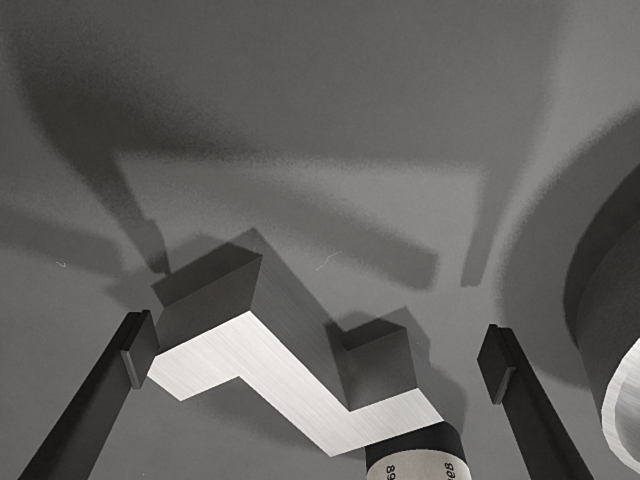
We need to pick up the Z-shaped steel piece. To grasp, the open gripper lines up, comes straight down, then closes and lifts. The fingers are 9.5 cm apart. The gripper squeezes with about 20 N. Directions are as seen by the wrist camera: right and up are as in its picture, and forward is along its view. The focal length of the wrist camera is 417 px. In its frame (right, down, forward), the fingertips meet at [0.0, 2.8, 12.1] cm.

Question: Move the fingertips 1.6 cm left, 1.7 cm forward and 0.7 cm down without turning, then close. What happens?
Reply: A finger hits the Z-shaped steel piece on the way in.
